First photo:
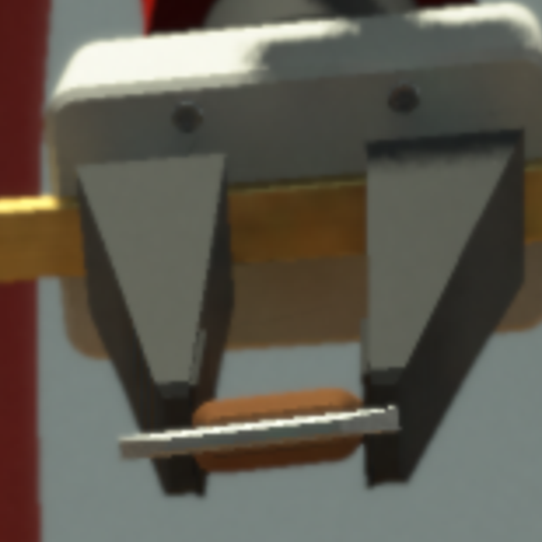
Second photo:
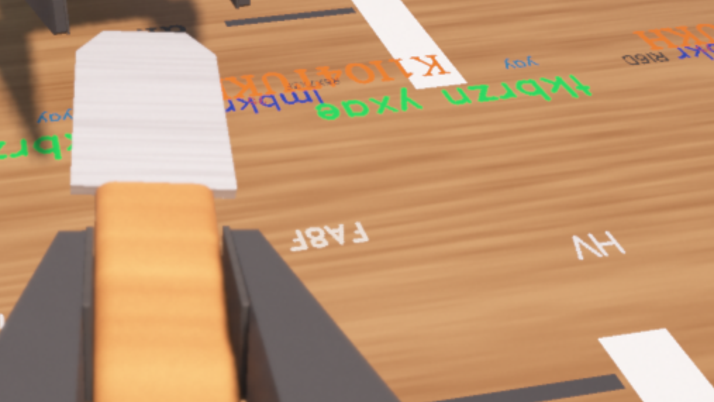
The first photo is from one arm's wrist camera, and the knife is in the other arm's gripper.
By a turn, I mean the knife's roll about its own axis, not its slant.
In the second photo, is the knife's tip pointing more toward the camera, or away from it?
Away

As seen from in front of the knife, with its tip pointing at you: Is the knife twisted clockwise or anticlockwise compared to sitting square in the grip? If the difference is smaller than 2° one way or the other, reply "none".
Anticlockwise
